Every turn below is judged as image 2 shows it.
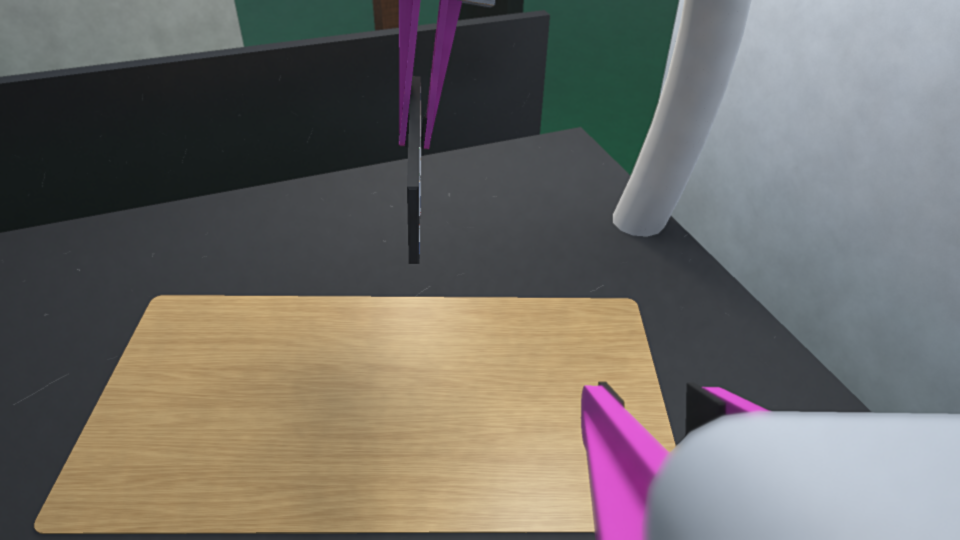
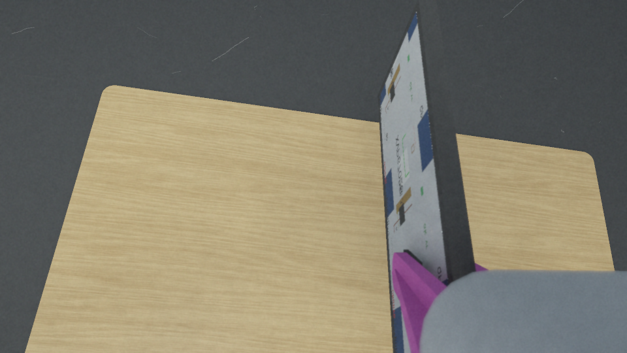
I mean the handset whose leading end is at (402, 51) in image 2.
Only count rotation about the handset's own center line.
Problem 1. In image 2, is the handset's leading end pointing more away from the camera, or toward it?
away
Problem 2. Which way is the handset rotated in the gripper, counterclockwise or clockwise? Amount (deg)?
7.3° clockwise
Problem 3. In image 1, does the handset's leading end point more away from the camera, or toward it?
toward
